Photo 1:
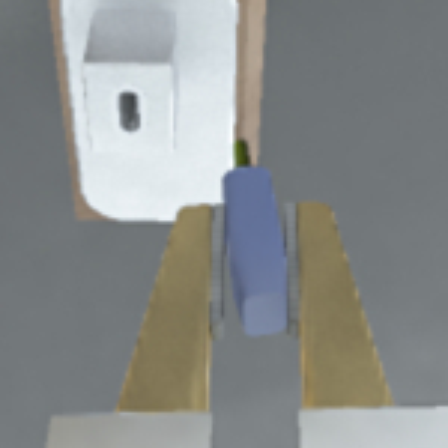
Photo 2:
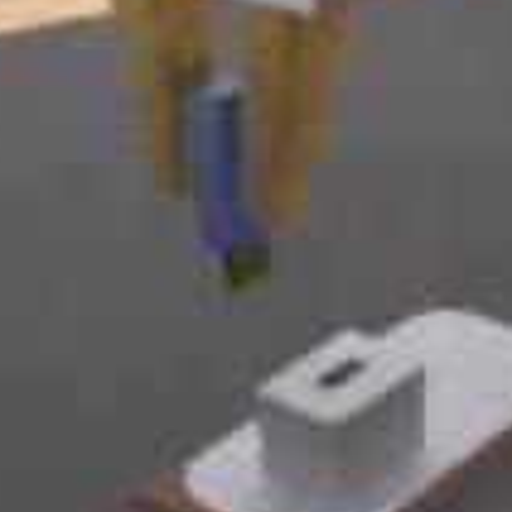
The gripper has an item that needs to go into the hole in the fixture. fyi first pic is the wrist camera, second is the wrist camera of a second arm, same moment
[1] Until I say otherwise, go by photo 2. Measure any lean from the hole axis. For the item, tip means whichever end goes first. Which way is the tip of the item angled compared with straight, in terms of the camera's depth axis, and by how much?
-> Toward the camera, 4°
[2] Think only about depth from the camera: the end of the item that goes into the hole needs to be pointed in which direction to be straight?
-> Away from the camera
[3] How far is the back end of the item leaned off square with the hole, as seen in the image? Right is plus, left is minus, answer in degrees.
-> -6°
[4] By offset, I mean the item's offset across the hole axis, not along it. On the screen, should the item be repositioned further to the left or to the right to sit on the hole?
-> It should be repositioned further to the right.
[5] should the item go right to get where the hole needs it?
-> yes
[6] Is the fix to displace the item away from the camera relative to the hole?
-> No
